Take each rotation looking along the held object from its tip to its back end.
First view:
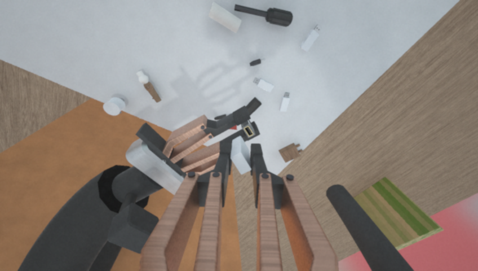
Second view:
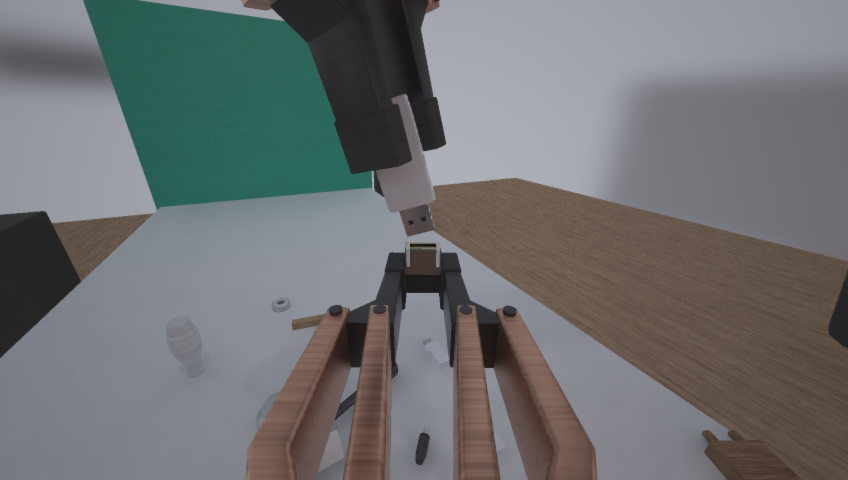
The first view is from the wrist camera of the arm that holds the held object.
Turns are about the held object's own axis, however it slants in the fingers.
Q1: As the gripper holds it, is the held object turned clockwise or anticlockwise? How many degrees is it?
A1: Clockwise, 31 degrees
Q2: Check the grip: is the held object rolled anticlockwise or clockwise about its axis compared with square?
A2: Clockwise
